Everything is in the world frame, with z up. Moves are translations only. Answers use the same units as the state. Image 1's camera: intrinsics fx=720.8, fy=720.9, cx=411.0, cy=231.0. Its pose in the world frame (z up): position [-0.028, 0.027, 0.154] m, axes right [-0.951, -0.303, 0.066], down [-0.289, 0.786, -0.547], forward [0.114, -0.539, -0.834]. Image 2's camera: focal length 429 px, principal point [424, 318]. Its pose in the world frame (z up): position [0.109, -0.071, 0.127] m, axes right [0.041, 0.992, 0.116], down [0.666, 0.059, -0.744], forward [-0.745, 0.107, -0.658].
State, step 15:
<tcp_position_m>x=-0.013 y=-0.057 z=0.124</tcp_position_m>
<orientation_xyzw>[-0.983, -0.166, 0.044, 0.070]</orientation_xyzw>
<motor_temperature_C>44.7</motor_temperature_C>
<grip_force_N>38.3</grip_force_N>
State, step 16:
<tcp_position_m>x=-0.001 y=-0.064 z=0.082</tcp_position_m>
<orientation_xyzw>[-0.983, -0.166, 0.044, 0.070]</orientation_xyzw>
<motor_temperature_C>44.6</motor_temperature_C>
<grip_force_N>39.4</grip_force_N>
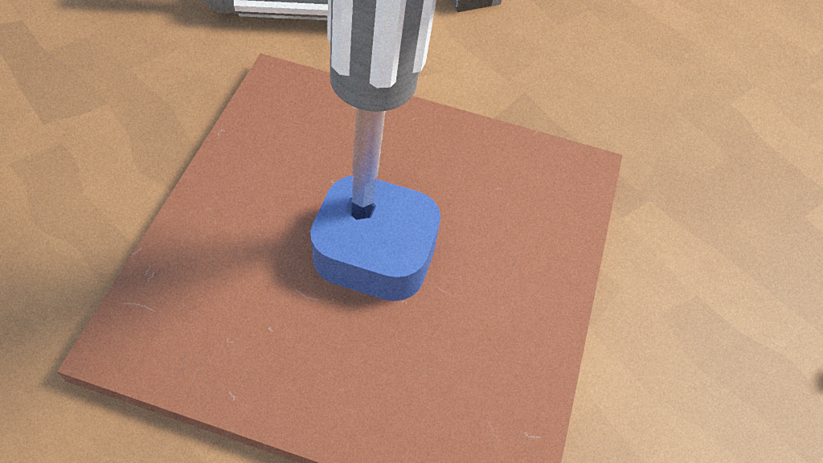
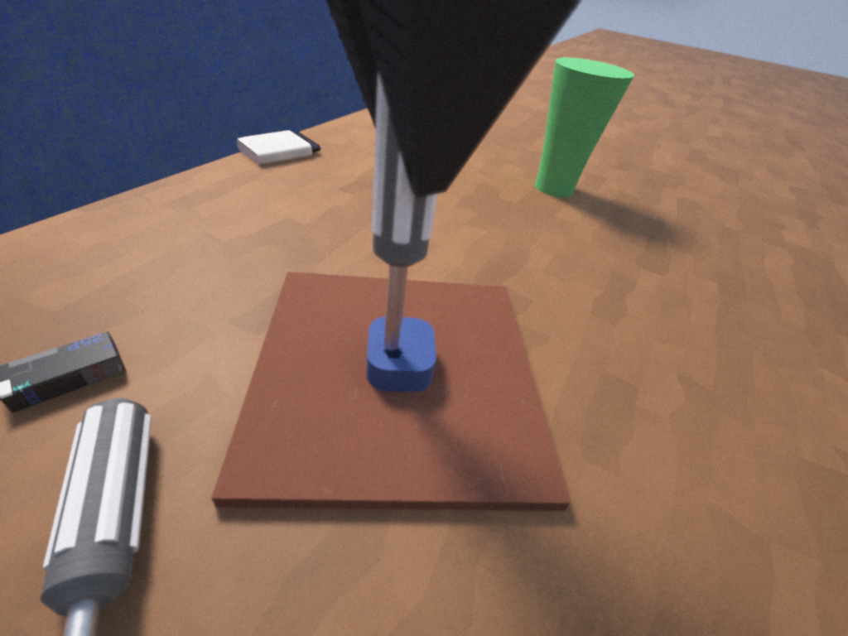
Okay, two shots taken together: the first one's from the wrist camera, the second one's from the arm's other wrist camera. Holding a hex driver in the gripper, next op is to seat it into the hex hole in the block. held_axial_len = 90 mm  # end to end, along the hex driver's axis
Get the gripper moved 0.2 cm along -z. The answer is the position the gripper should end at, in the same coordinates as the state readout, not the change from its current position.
x=-0.001 y=-0.064 z=0.080

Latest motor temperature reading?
44.6 C

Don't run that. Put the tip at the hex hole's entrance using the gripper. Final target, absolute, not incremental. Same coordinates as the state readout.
x=-0.001 y=-0.063 z=0.079
